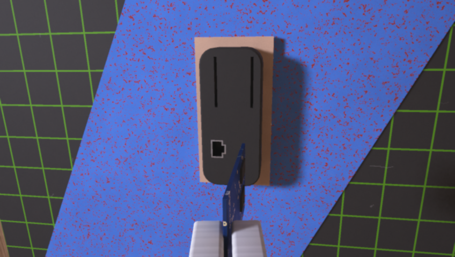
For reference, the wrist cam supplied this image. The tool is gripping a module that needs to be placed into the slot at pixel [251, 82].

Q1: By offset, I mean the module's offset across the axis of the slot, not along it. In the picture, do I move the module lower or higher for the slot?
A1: Move it higher in the picture.
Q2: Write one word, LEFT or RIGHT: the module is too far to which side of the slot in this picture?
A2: RIGHT
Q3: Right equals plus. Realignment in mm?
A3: -1.8 mm
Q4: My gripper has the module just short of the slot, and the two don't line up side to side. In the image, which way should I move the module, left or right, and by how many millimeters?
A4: Left, 1.8 mm
